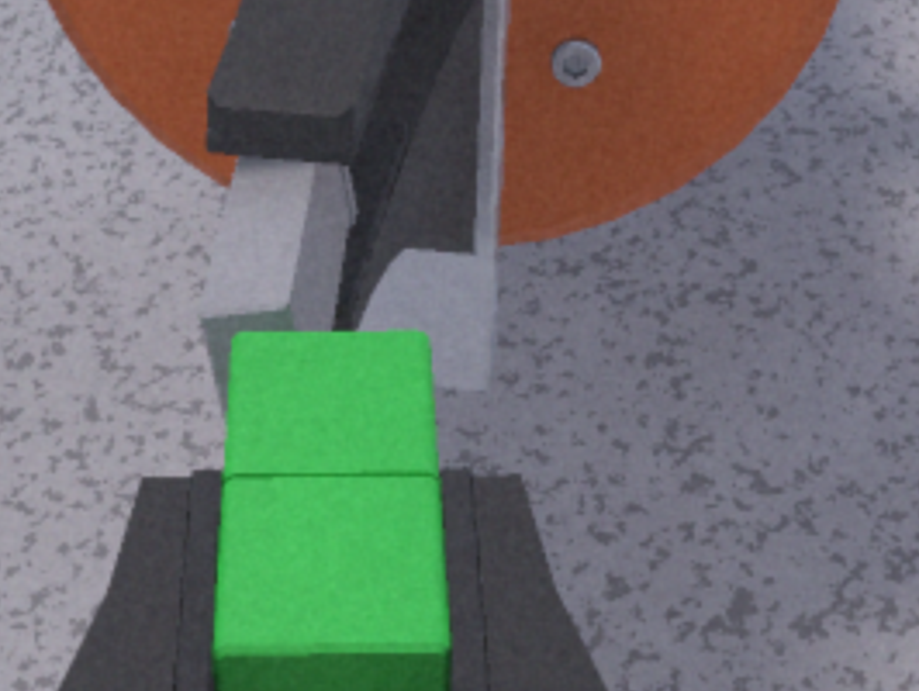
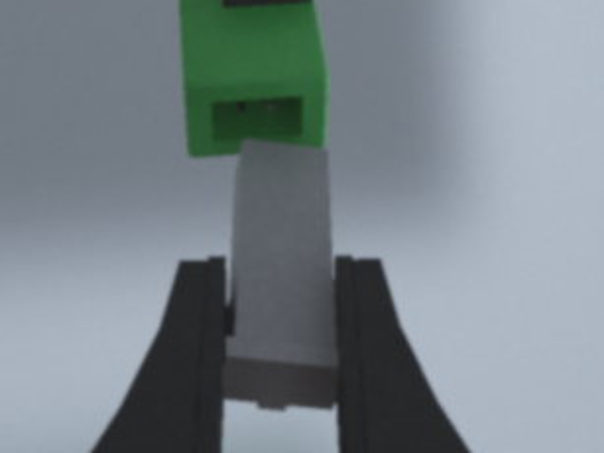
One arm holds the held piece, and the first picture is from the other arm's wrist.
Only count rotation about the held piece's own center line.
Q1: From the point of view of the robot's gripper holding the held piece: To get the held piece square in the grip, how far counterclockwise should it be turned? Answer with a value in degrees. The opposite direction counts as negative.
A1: 10
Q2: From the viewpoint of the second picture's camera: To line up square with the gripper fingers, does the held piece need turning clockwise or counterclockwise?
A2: Counterclockwise
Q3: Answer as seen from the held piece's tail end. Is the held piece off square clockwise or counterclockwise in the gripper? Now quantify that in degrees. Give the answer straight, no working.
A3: Clockwise, 10 degrees
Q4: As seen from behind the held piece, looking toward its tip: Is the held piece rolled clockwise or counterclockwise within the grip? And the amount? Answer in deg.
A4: Clockwise, 10 degrees
